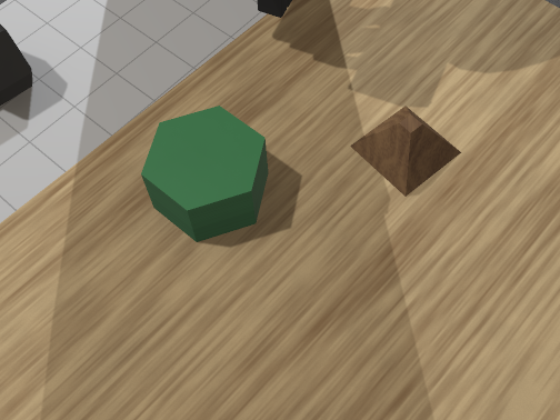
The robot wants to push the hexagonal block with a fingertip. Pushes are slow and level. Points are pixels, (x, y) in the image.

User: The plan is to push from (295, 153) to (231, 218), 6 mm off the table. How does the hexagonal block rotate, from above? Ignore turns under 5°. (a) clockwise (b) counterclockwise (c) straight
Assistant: a
